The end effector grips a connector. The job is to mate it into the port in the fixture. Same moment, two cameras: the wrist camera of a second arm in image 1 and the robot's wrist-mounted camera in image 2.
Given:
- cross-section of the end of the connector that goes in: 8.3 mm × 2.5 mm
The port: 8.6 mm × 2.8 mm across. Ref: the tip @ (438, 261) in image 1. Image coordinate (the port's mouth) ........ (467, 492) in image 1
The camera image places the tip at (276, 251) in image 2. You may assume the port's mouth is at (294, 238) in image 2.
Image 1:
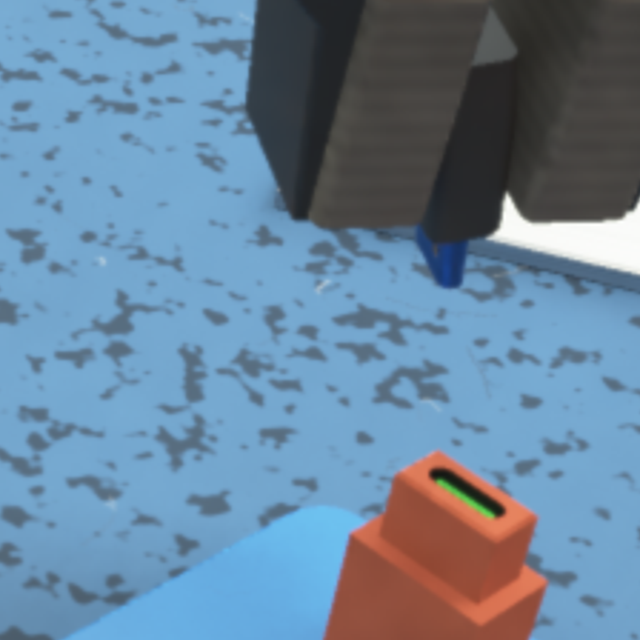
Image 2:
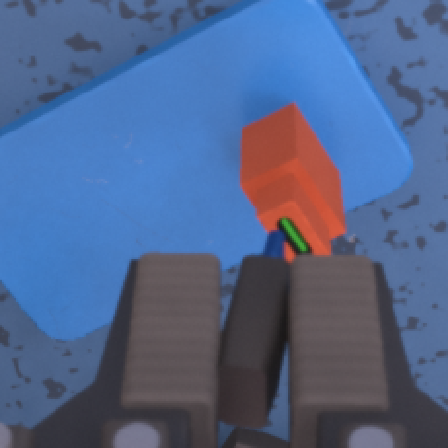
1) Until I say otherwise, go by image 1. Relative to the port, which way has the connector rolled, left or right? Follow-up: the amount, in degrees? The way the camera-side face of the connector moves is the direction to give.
left, 31°
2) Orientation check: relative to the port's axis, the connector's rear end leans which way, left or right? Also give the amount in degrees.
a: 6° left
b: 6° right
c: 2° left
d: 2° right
a
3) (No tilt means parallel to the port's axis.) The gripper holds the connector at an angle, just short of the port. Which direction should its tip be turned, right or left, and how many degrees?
Left, 6 degrees
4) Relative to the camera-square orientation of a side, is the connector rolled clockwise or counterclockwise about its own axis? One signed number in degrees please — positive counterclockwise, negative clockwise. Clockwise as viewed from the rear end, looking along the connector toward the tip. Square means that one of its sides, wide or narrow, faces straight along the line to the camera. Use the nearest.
+23
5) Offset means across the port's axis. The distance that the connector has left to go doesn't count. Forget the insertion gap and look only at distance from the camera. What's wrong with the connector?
Too far from the camera.
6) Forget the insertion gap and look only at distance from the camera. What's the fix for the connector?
Move it toward the camera.
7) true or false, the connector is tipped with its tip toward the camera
false
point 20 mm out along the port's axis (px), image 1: (518, 314)
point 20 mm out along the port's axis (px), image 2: (297, 324)
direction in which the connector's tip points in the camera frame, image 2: [0.19, -0.52, 0.84]
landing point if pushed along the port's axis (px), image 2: (275, 177)
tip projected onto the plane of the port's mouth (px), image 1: (397, 422)
